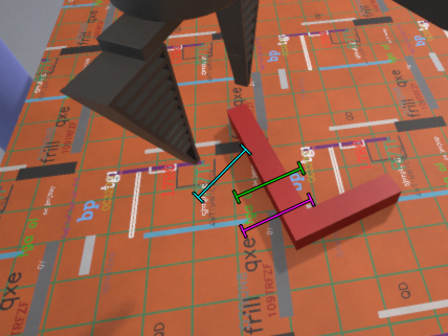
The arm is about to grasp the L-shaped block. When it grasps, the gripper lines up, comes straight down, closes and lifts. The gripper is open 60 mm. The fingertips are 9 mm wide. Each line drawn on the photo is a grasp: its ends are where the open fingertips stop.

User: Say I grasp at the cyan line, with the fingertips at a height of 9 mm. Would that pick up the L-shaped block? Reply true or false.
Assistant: false
